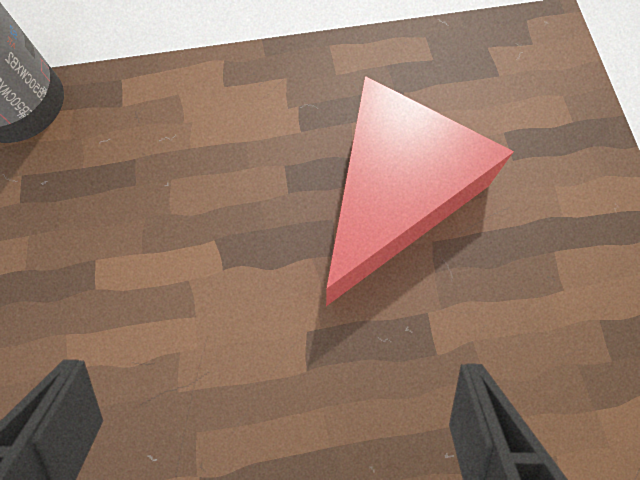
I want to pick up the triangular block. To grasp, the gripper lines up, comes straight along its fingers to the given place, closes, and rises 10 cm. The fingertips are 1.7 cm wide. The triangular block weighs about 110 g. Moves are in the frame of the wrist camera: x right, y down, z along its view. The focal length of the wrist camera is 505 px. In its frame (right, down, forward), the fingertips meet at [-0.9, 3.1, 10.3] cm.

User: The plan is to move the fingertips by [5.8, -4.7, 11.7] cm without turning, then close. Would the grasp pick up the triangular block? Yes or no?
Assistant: No

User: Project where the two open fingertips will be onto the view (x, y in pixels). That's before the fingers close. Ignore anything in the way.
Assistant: [347, 202] and [515, 203]

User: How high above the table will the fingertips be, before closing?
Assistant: 2.9 cm

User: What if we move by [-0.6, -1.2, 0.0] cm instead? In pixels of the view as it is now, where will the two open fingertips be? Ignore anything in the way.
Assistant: [65, 332] and [424, 335]

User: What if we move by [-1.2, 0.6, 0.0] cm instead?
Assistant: [38, 419] and [397, 423]

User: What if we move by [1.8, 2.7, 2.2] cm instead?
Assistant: [205, 473] and [502, 476]

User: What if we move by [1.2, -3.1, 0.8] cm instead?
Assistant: [164, 238] and [497, 241]
